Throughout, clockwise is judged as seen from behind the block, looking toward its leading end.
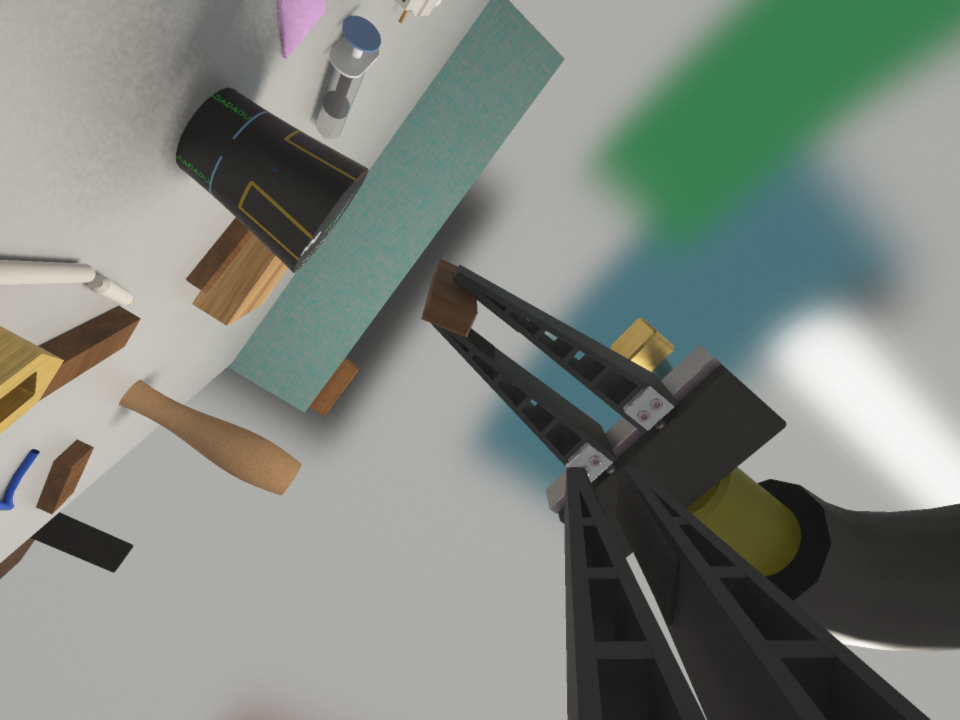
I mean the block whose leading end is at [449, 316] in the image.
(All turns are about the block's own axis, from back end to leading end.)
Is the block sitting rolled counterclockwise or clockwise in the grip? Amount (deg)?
15.8 deg clockwise
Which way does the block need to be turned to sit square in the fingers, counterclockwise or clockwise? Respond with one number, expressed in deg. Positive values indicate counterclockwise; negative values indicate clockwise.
15.8
